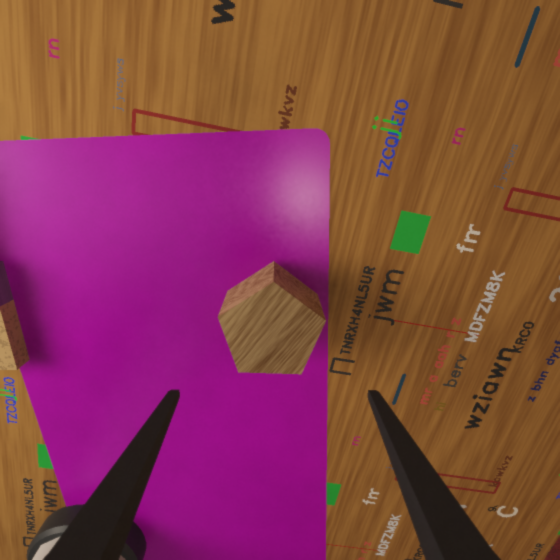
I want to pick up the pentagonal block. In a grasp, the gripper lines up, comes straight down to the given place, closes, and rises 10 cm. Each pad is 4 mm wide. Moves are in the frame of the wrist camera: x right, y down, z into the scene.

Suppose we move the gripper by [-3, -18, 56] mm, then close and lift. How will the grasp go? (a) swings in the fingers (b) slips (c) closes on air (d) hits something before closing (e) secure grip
e

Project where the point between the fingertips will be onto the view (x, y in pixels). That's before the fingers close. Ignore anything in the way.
[270, 329]

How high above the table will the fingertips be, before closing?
31 mm

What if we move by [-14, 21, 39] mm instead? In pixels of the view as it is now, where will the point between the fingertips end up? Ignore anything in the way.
[248, 407]

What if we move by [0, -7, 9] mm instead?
[274, 369]

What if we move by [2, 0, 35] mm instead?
[279, 370]

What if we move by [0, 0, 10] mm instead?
[275, 385]
